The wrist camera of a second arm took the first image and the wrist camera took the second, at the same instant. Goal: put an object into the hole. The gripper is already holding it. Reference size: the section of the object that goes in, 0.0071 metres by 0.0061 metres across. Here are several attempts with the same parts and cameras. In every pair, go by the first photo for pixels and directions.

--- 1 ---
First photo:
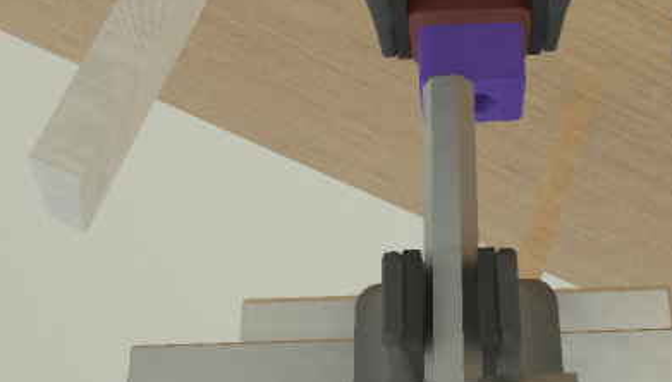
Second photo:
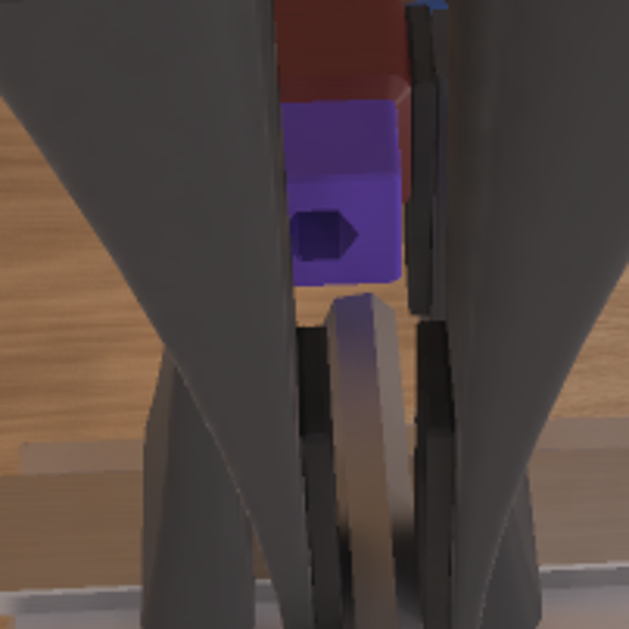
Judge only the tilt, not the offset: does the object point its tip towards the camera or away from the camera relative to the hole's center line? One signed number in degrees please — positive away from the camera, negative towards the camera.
-2
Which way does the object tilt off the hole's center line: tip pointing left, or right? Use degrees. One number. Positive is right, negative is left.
+1
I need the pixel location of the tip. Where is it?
[448, 82]
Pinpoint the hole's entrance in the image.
[472, 103]
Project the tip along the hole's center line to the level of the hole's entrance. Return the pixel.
[448, 75]
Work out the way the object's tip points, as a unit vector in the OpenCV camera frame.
[-0.01, -0.90, 0.45]

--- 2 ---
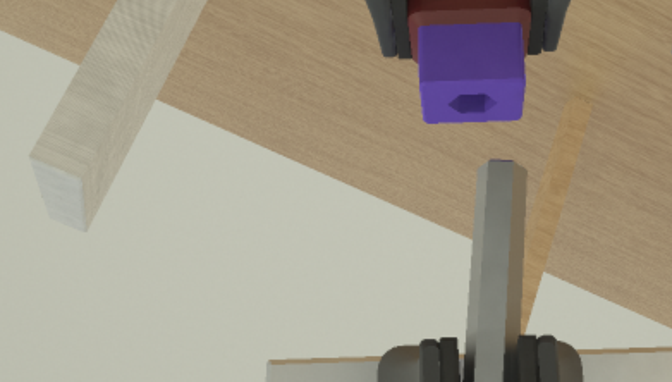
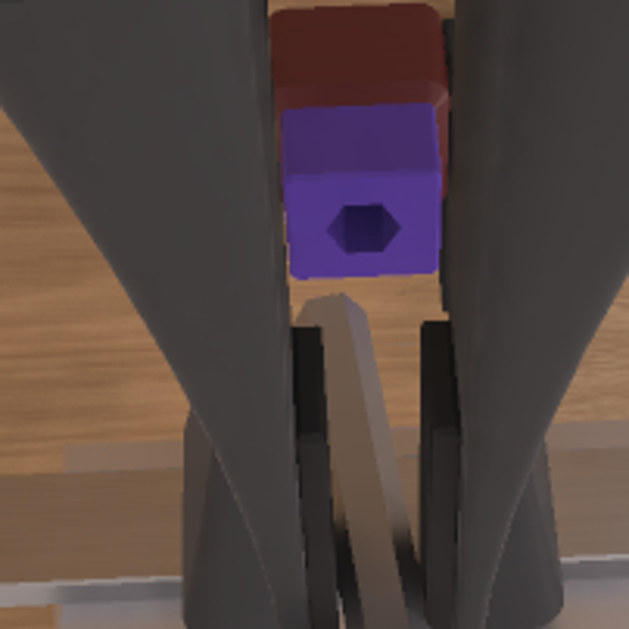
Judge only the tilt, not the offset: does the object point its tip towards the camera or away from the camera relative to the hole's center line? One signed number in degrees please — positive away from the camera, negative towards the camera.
0
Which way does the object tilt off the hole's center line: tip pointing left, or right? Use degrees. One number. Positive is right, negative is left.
+6
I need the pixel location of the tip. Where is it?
[502, 166]
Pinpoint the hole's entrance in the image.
[472, 103]
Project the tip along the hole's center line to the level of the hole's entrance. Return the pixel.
[498, 100]
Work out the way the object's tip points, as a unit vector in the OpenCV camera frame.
[0.08, -0.88, 0.47]
